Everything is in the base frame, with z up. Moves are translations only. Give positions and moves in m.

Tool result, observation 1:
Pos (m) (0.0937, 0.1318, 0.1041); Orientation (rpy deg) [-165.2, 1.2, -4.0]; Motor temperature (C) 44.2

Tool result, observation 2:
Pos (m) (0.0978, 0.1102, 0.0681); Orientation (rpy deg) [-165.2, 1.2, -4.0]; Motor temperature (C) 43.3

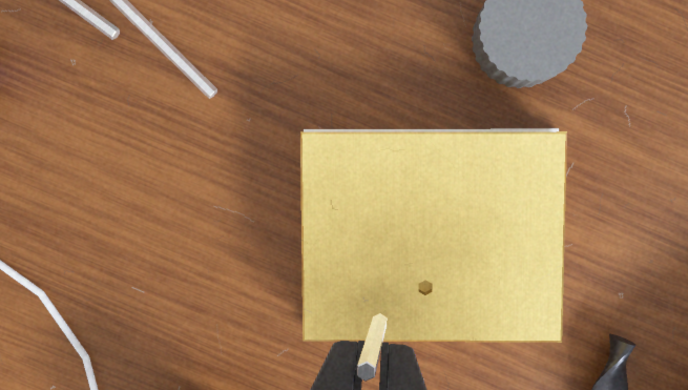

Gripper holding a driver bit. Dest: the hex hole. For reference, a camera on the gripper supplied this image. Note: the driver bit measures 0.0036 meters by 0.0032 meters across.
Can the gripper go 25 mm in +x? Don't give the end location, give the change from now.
(0.0250, 0.0000, 0.0000)
